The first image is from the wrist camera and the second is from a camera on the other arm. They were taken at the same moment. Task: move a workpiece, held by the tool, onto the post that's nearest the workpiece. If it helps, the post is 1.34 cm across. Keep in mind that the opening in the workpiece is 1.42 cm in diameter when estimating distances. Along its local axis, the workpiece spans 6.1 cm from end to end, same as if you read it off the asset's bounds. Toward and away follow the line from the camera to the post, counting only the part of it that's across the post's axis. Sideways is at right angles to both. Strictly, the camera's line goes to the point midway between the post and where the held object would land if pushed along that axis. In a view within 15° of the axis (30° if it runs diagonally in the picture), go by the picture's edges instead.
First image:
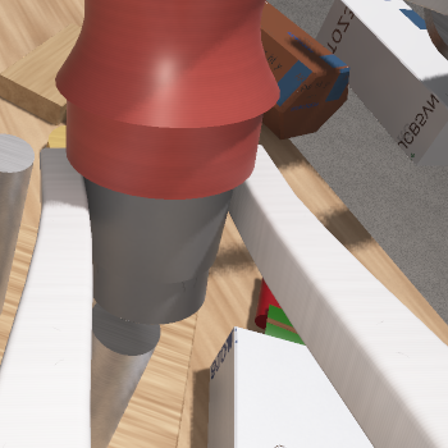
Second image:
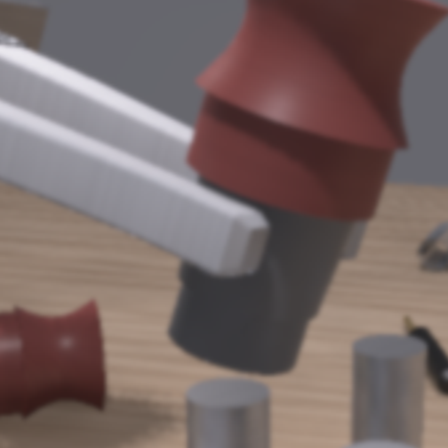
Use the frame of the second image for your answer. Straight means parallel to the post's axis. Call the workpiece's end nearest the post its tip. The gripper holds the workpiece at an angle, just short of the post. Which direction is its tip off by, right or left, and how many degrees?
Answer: Left, 16 degrees
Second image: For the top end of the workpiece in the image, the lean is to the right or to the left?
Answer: right
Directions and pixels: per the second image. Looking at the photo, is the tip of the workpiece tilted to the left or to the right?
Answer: To the left.
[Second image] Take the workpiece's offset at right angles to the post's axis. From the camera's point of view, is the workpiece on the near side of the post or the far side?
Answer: The near side.
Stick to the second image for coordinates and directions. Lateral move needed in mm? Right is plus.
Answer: -0.6 mm
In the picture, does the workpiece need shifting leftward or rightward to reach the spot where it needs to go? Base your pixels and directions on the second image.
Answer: It needs shifting leftward.
